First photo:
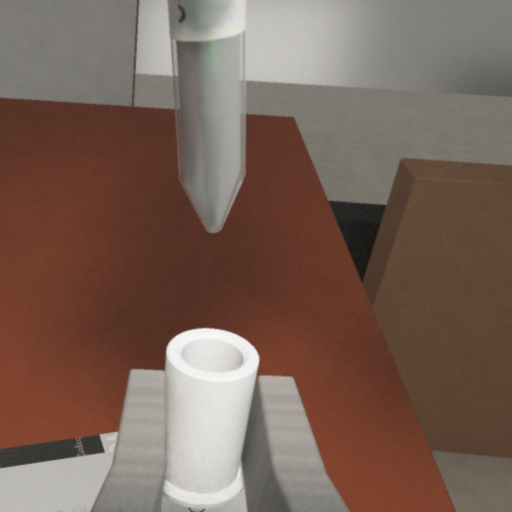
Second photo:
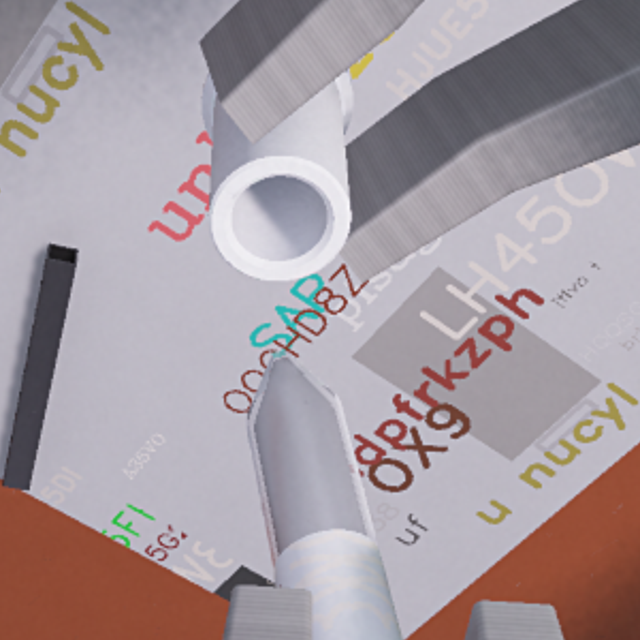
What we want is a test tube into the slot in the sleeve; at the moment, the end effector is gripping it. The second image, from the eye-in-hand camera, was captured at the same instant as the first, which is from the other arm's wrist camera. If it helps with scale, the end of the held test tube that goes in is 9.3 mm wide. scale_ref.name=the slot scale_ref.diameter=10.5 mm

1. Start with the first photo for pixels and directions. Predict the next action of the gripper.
Tilt the test tube's rear end 8 degrees to the right and 5 degrees further from the camera, pivoting on its tip. Shift the test tube 2 mm to the right and 1 mm nearer to the camera. Then slide it straight in.
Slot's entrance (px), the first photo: (212, 351)
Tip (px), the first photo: (213, 229)
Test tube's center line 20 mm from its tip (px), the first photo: (209, 91)
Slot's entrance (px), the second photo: (279, 223)
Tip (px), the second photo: (281, 360)
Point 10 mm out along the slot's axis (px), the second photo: (280, 274)
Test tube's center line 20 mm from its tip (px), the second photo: (313, 506)
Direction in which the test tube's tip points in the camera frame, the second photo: [-0.09, -0.76, 0.64]
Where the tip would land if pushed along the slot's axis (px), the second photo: (279, 244)
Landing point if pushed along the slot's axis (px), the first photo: (199, 346)
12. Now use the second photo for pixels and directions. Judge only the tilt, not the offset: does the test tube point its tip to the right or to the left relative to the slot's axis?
Left
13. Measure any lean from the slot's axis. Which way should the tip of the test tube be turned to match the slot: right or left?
Right
